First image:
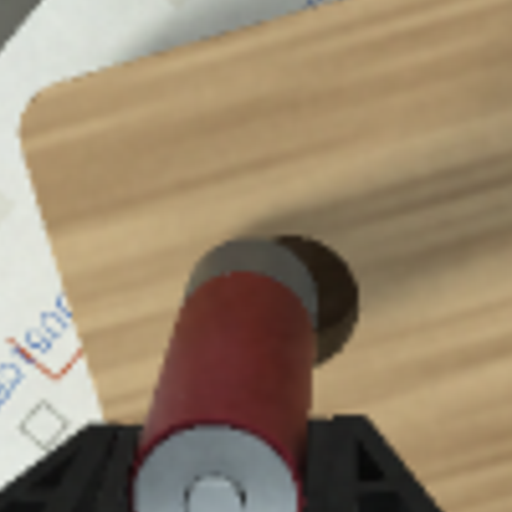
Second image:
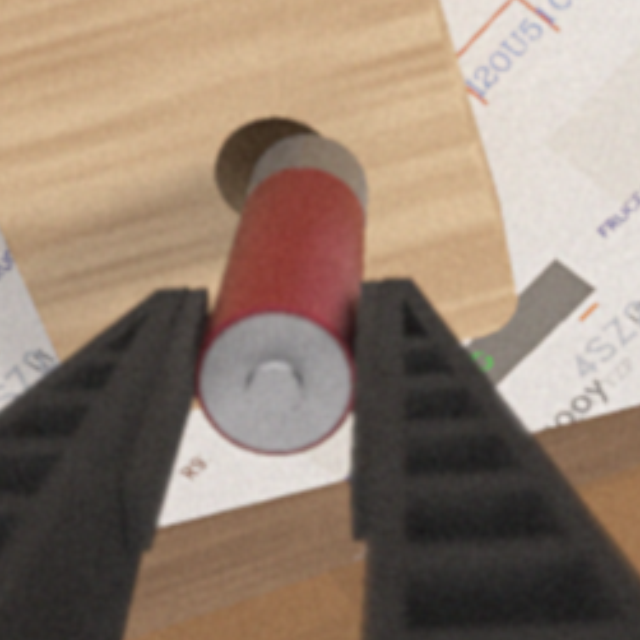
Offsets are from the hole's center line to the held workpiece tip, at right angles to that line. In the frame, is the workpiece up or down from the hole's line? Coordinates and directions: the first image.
It's up from the line in the frame.
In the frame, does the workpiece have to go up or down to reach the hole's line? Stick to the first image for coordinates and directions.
It has to go down in the frame.
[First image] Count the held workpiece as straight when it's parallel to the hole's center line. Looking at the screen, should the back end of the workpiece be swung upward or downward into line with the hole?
upward
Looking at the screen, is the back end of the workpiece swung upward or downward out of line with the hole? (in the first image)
downward
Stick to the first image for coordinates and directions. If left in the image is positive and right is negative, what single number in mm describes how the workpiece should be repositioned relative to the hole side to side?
-4.2 mm
